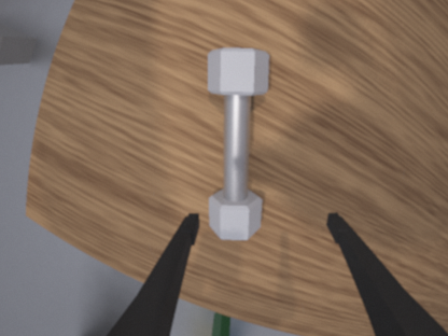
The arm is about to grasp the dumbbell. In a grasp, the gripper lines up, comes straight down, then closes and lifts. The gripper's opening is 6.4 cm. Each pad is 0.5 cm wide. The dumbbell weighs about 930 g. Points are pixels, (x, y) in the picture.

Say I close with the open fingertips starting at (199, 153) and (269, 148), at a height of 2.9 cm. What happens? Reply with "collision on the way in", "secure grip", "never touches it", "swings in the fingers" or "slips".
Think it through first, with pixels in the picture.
Way in: clear.
The fingers overlap it by 0.6 cm from their tips.
They meet a corner or a slope.
That's too steep for friction to hold.
Answer: slips
